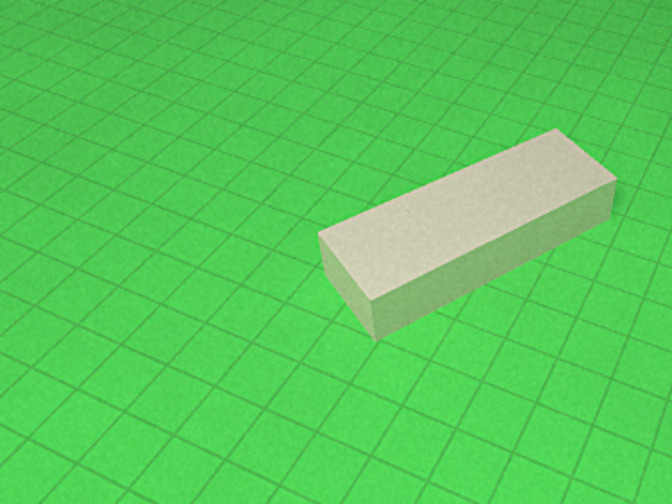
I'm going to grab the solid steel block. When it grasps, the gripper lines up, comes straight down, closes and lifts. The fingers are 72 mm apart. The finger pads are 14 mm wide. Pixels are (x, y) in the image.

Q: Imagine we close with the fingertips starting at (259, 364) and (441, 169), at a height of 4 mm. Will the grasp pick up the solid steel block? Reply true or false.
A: false
